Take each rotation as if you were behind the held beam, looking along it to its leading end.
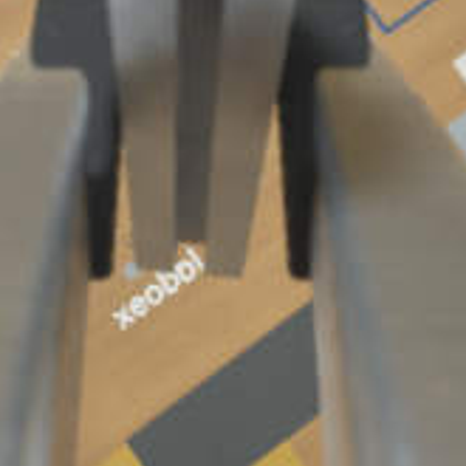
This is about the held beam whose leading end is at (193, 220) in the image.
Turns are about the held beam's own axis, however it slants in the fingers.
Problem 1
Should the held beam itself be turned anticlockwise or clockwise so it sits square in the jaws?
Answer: Anticlockwise
